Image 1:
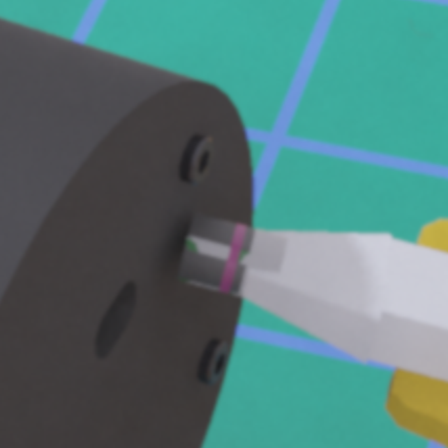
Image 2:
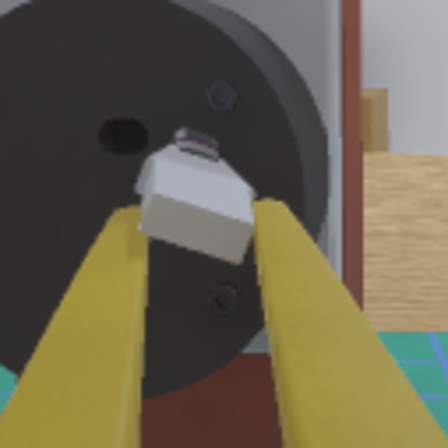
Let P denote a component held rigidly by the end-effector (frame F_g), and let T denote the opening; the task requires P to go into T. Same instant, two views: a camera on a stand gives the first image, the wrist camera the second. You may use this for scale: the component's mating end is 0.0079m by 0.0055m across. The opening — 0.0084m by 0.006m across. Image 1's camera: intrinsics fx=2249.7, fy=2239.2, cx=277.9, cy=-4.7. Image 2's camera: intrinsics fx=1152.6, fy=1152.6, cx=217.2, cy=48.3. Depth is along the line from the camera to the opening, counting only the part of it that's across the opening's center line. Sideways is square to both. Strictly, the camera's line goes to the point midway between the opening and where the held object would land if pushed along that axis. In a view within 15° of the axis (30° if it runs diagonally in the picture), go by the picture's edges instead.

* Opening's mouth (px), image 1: [116, 320]
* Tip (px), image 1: [186, 245]
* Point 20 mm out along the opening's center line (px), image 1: [303, 387]
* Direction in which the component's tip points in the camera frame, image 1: [-0.97, -0.26, 0.01]
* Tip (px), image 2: [193, 147]
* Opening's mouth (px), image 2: [123, 136]
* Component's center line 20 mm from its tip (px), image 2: [195, 191]
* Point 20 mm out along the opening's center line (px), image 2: [83, 150]
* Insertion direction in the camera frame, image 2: [0.22, -0.03, 0.98]
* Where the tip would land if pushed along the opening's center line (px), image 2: [195, 146]
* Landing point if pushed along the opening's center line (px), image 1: [174, 241]
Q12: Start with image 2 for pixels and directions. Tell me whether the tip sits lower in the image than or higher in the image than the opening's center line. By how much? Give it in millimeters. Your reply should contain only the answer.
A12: 6 mm lower
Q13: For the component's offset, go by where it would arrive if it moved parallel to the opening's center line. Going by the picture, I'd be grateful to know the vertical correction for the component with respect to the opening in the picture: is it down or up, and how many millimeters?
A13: Up, 6 mm
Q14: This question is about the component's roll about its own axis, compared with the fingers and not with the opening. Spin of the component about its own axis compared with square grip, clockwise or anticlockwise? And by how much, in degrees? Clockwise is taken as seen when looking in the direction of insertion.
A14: 22.2° clockwise
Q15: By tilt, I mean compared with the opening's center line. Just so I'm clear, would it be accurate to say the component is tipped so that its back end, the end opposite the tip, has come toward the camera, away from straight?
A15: Yes
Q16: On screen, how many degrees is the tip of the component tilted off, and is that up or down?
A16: 16.8°, up
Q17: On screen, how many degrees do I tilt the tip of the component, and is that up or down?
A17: 16.8°, down
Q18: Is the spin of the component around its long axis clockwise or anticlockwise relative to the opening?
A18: Clockwise
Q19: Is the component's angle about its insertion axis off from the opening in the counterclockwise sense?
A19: No.
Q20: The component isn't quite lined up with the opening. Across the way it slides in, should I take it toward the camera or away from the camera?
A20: away
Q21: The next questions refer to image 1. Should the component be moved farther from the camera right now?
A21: No
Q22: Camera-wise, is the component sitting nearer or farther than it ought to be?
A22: farther
